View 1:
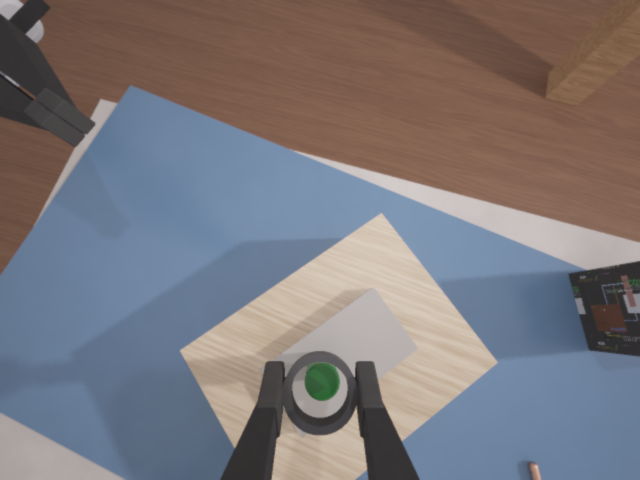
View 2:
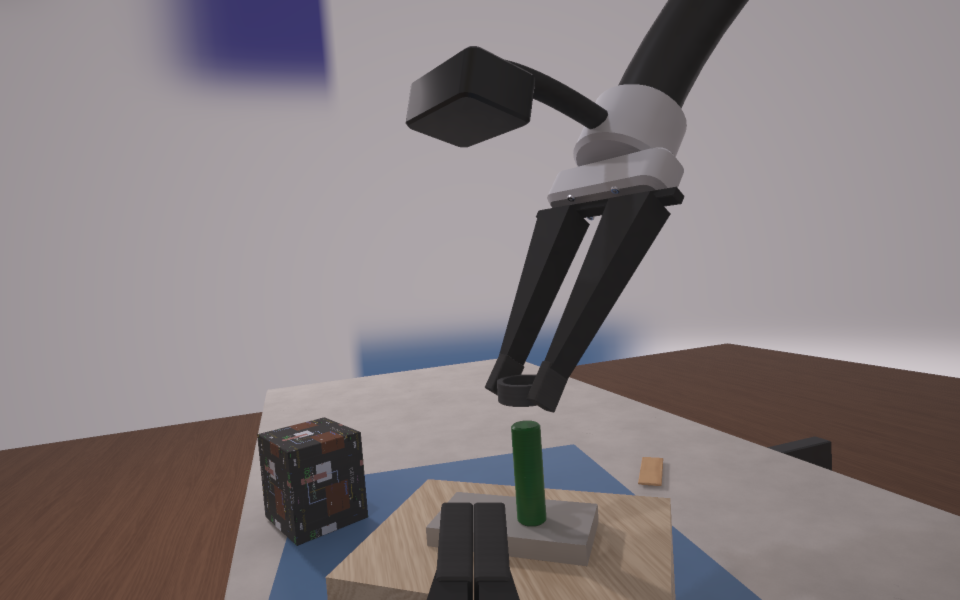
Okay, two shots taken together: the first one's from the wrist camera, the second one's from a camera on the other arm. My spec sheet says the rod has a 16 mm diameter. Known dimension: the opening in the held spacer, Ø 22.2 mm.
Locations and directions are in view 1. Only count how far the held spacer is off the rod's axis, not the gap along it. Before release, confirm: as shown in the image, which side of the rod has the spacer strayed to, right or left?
Left

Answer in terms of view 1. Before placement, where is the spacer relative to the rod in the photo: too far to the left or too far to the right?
It's too far to the left.

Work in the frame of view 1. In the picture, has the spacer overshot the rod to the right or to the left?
It has overshot to the left.
